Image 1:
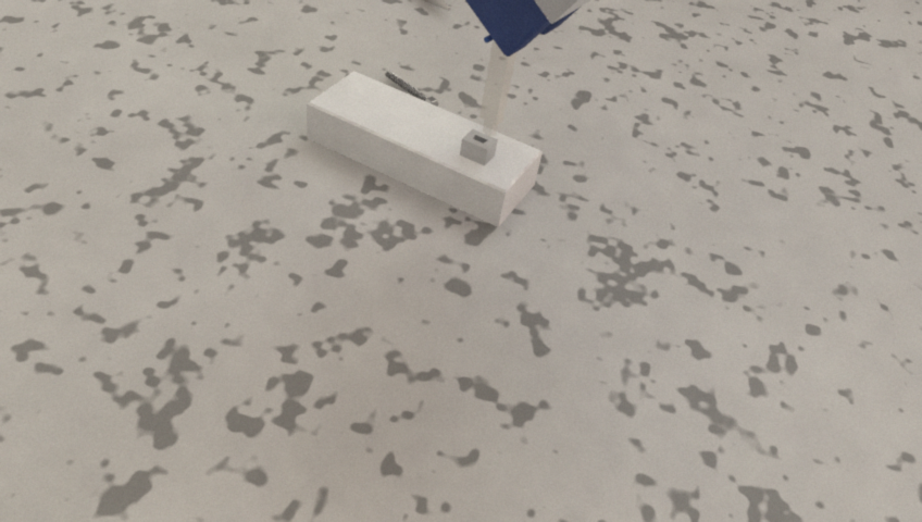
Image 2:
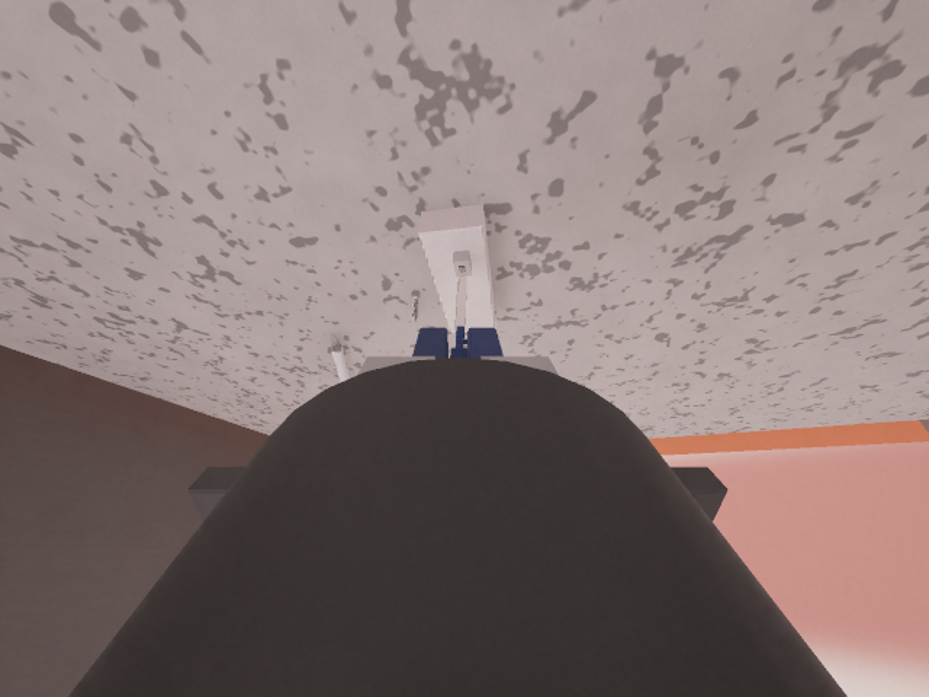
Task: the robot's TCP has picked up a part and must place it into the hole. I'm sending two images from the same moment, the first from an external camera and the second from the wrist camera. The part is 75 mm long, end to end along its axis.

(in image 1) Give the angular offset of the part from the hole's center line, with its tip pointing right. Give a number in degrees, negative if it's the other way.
0
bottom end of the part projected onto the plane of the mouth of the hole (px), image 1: [486, 143]
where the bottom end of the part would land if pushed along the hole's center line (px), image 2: [463, 264]
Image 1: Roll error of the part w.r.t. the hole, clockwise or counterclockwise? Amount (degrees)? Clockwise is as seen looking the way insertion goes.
Hard to tell from this view: probably between 24° clockwise and 10° counterclockwise. A closer look or another angle would help.
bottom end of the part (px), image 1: [488, 133]
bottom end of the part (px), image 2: [462, 270]
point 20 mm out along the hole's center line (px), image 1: [489, 84]
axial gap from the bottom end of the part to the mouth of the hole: 4 mm
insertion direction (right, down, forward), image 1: [-0.12, 0.71, 0.69]
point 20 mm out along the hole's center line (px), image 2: [460, 304]
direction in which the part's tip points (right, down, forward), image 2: [0.04, -0.85, 0.53]
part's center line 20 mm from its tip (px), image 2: [461, 307]
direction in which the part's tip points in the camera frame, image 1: [-0.13, 0.71, 0.69]
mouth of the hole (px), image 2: [462, 269]
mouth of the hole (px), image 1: [479, 139]
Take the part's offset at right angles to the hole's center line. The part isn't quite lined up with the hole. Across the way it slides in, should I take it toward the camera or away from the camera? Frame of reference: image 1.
away
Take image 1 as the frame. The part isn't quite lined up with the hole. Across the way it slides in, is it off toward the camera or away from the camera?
toward
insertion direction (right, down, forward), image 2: [0.04, -0.85, 0.53]
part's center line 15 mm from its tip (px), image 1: [496, 91]
